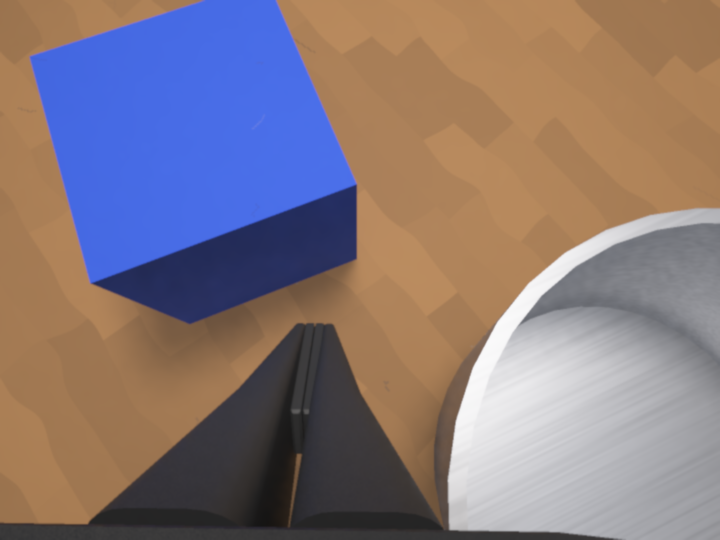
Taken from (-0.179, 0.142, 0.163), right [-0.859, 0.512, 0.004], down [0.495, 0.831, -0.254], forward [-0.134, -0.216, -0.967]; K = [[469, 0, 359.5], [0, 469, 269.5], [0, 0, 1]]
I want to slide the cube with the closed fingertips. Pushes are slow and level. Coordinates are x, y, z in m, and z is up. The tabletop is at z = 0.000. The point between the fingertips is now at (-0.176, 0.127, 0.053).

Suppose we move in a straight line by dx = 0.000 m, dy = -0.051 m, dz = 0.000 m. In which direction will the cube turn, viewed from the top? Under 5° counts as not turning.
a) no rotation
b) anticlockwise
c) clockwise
a

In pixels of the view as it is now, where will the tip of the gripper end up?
(217, 170)

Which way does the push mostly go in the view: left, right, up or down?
up

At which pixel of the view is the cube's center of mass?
(223, 176)

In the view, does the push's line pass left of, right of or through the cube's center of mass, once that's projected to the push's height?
Through it
